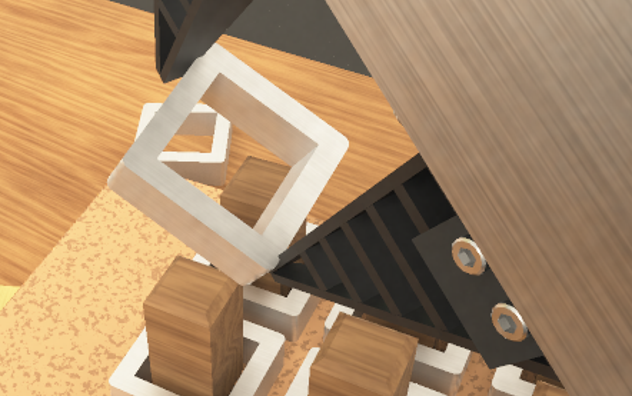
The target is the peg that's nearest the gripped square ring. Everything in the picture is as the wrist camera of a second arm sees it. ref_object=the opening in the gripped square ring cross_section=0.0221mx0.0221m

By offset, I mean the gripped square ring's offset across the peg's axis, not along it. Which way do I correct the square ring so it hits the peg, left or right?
left
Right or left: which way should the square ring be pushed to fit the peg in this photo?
It should be pushed to the left.
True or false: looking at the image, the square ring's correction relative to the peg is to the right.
False
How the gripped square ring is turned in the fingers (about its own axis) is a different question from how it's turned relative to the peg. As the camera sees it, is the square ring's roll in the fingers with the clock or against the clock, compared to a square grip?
against the clock
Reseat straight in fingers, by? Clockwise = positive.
+28°
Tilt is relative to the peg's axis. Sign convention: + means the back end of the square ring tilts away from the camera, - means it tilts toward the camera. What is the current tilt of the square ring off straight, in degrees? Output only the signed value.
-26
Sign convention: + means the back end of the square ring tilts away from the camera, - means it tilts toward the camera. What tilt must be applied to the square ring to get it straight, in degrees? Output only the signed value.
+26
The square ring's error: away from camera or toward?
Toward the camera.
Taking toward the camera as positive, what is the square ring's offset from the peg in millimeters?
4.2 mm
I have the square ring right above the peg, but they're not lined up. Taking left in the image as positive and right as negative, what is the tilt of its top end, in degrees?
-22°
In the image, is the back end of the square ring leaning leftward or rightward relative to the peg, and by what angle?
Rightward, 22°
